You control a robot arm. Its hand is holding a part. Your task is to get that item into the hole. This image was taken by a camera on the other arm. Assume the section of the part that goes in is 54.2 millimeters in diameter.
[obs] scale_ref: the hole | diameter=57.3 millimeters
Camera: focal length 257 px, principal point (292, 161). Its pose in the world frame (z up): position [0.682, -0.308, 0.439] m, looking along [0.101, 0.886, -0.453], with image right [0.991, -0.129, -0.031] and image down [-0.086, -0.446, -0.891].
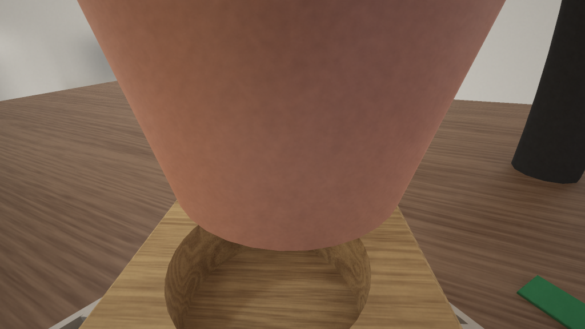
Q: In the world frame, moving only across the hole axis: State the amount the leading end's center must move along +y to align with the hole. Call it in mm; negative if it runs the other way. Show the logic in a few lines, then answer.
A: Move right ≈ -5.8 mm, along [1.00, -0.06, -0.03]
Move farther from the camera ≈ -2.5 mm, along [0.06, 1.00, 0.00]
y: -5.8 × -0.06 + -2.5 × 1.0 = -2.2 mm
Final answer: -2.2
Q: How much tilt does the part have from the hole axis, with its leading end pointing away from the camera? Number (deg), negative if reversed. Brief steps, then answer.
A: If it were straight, the part would be seen about 62° from end-on
It's seen about 58° from end-on
Its rear end leans 62 - 58 = 4° closer to the camera, so its leading end points farther from the camera
Final answer: 4
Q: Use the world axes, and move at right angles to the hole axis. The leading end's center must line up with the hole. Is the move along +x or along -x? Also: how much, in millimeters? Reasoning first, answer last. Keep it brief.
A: Move right ≈ -5.8 mm, along [1.00, -0.06, -0.03]
Move farther from the camera ≈ -2.5 mm, along [0.06, 1.00, 0.00]
x: -5.8 × 1.0 + -2.5 × 0.06 = -6.0 mm
Final answer: -x, 6.0 mm
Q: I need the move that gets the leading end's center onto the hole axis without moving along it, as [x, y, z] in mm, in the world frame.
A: [-6.0, -2.2, 0.2]
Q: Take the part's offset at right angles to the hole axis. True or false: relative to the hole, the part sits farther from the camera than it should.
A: True
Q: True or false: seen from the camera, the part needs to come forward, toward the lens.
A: True
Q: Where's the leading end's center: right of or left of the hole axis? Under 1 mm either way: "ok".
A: right
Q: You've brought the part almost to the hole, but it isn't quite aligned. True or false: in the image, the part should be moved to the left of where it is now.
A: True
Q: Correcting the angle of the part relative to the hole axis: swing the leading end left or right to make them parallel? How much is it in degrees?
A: right, 1 deg
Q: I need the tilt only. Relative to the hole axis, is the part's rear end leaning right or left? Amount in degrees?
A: right, 1 deg
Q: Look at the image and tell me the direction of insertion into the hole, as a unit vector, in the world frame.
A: [-0.03, 0.00, -1.00]
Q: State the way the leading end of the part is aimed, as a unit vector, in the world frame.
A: [-0.04, 0.08, -1.00]
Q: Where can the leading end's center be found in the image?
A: (289, 164)
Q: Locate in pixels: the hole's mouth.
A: (270, 254)
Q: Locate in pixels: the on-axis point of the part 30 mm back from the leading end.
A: (291, 33)
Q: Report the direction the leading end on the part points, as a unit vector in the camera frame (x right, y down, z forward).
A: [-0.02, 0.86, 0.52]
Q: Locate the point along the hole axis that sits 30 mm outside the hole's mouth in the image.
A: (265, 163)
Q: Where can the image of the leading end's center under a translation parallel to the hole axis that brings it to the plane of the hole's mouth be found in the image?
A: (289, 246)
